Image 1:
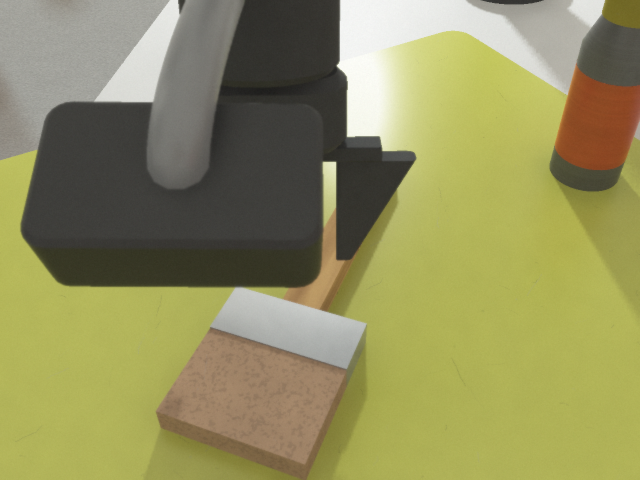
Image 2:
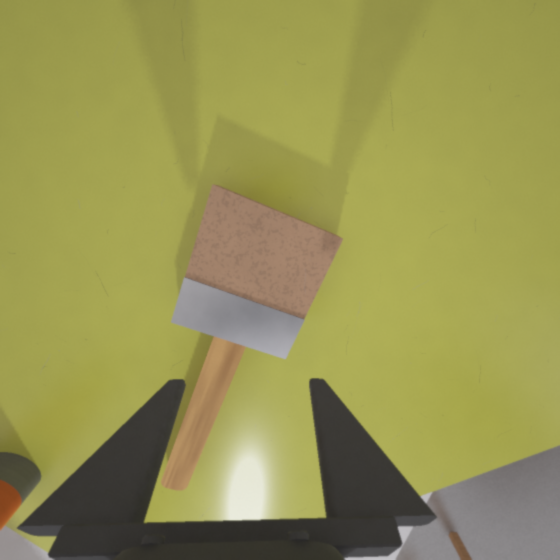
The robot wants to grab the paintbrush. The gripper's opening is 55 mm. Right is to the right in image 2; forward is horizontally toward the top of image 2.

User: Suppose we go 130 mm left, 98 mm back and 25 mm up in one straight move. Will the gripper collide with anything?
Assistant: Yes.
